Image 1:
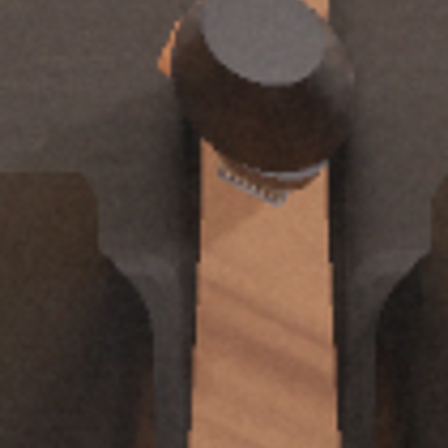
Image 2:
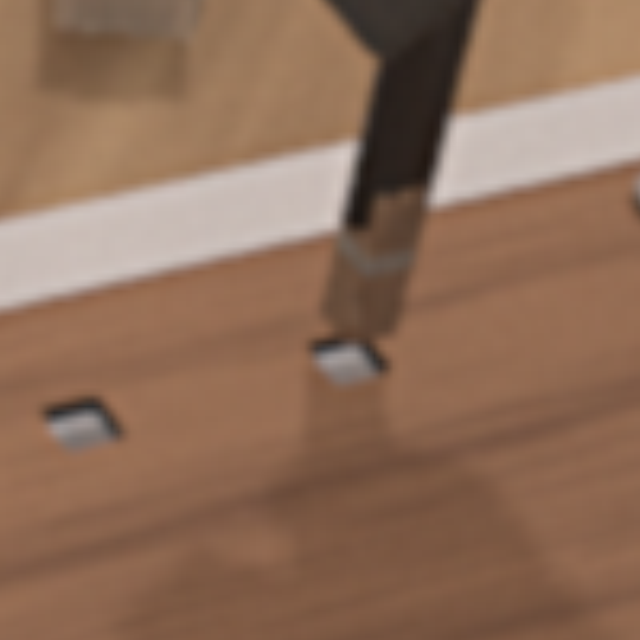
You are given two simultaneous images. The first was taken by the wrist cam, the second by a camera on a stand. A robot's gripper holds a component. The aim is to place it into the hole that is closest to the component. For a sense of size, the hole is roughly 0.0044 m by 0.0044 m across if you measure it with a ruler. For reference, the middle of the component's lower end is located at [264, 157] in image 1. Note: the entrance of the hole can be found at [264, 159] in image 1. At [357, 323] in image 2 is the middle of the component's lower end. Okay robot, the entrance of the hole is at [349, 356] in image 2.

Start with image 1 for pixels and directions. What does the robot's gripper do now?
It's lined up and straight, so slide it straight in.
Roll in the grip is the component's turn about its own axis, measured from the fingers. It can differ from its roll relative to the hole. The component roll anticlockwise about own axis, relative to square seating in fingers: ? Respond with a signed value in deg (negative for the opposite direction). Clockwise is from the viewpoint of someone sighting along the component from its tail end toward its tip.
-26
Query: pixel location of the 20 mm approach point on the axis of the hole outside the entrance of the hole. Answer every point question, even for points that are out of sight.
[264, 142]
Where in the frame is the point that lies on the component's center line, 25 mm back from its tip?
[263, 138]
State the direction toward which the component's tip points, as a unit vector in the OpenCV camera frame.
[0.00, 0.11, 0.99]
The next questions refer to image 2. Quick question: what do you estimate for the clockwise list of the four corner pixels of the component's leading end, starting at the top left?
[316, 311], [368, 299], [398, 336], [346, 348]
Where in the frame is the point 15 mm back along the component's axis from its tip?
[402, 141]
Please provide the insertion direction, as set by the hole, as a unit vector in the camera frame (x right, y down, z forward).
[-0.04, 0.72, 0.69]
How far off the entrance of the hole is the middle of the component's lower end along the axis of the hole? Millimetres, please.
2.9 mm
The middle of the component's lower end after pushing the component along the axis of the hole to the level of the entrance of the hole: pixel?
[349, 357]
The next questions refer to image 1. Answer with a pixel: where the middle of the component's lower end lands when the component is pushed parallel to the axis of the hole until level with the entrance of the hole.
[264, 159]
